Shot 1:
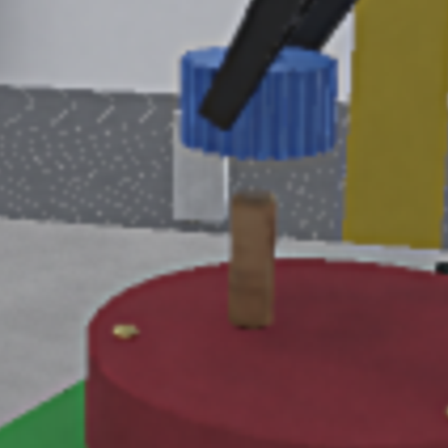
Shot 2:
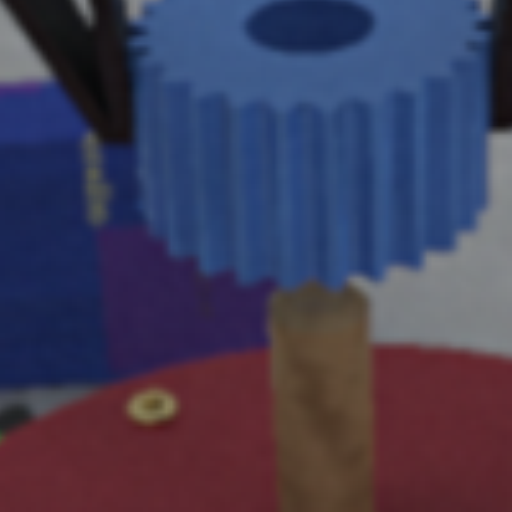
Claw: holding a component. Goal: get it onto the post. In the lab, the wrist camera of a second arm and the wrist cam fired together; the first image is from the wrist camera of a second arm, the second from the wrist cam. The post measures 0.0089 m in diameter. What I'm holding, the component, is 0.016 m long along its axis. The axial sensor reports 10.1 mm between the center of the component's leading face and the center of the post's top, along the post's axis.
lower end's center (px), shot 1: (256, 141)
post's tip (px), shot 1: (254, 192)
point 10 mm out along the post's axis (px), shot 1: (256, 142)
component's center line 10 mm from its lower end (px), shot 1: (258, 90)
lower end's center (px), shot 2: (315, 193)
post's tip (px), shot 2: (319, 293)
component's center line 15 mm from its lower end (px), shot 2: (309, 36)
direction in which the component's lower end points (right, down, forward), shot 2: [0.04, 0.88, 0.47]
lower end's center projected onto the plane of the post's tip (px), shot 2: (319, 293)
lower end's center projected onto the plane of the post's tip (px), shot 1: (254, 192)
